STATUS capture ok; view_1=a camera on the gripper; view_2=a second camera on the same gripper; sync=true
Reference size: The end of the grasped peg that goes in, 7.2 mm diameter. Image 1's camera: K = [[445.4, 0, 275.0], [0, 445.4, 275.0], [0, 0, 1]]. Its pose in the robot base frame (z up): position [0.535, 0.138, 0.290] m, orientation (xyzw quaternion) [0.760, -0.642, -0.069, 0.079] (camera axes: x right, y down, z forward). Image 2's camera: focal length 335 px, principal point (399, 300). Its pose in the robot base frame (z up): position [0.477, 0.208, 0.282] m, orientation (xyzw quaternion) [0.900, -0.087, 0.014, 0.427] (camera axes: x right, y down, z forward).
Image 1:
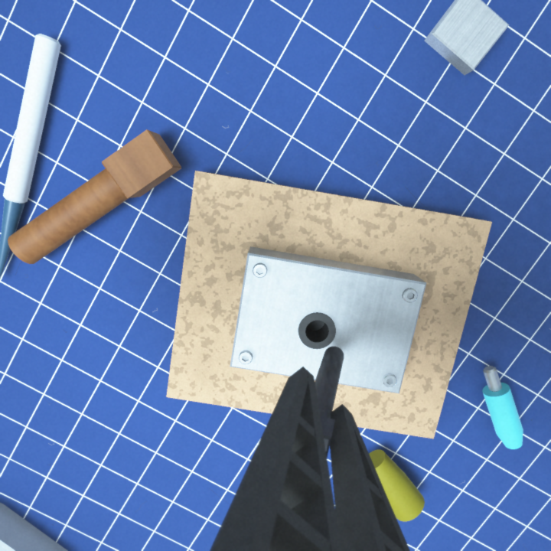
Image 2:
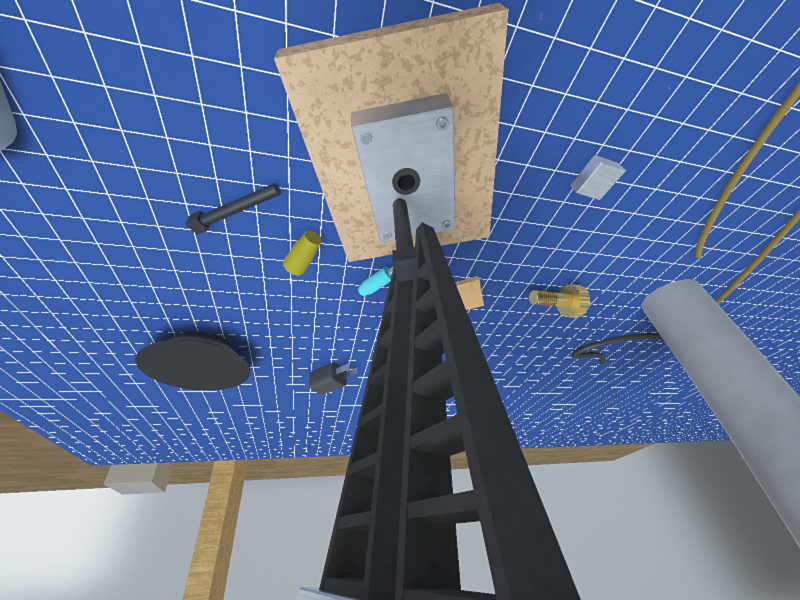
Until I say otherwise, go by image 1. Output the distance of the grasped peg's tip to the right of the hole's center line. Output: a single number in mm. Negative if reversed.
3

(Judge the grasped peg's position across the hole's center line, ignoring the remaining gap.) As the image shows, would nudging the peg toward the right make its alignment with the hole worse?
Yes

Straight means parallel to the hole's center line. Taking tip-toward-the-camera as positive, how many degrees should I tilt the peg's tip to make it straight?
5 degrees

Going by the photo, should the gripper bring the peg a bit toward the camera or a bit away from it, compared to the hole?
A bit toward the camera, 8 mm.

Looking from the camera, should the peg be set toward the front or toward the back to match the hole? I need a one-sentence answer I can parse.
It should be set toward the front.

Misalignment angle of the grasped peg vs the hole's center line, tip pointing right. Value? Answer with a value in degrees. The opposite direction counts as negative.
12

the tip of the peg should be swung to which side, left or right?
left
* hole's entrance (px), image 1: (317, 331)
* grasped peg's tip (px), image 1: (334, 355)
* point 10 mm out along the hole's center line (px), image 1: (319, 340)
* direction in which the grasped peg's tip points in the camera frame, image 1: [0.23, -0.19, 0.96]
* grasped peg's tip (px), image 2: (399, 205)
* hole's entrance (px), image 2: (406, 182)
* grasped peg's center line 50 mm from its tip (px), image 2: (405, 255)
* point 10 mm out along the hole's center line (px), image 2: (408, 193)
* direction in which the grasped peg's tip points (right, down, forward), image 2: [-0.05, -0.61, 0.79]
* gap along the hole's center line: 9 mm
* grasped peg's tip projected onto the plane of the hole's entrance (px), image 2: (398, 195)
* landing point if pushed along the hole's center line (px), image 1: (331, 347)
